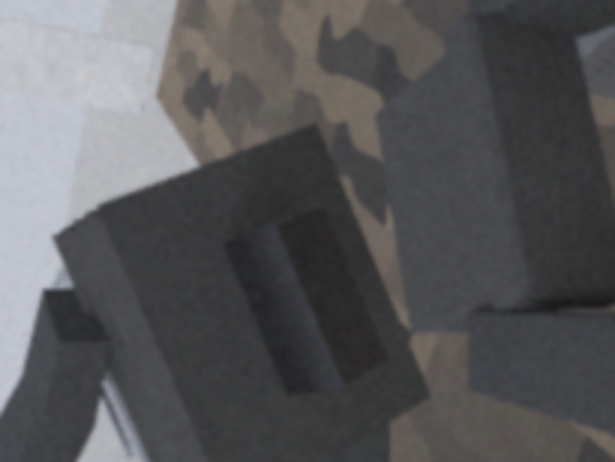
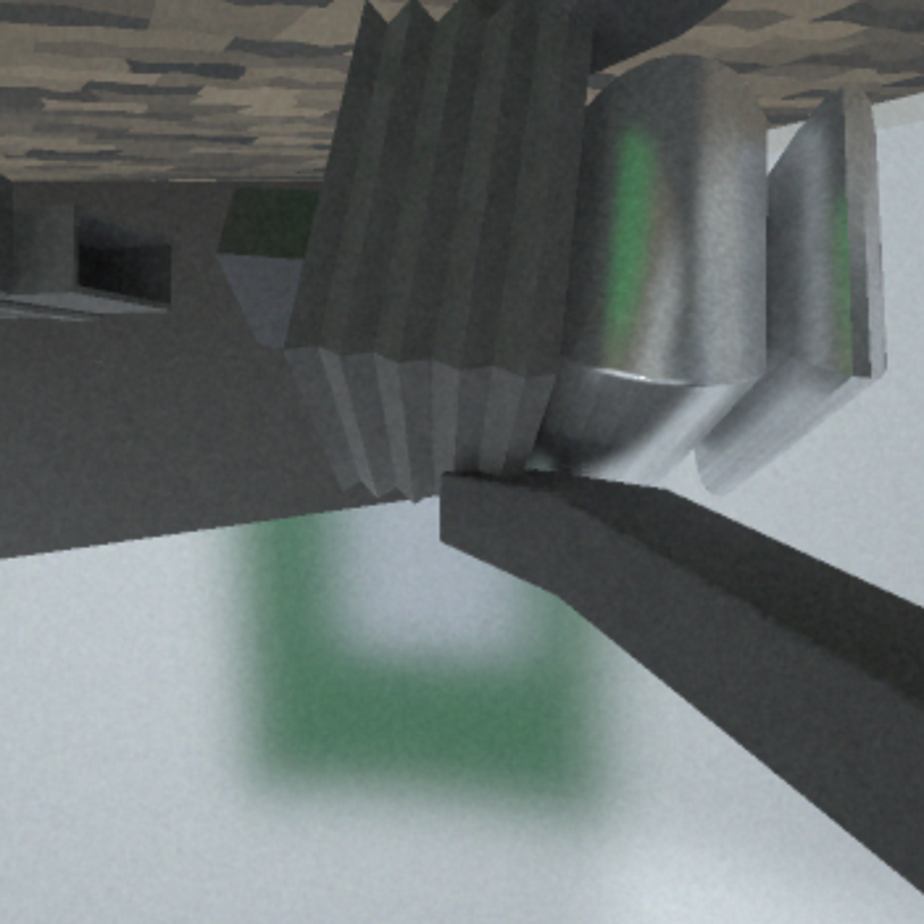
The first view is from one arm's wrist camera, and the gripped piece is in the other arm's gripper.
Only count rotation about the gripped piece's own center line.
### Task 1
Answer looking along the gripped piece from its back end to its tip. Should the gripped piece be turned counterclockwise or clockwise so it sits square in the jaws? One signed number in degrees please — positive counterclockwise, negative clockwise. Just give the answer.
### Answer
23

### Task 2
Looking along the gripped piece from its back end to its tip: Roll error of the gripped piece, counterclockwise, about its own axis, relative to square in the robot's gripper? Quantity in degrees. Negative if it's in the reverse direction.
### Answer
-23

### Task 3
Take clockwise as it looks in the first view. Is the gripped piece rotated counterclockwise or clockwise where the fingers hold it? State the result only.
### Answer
counterclockwise
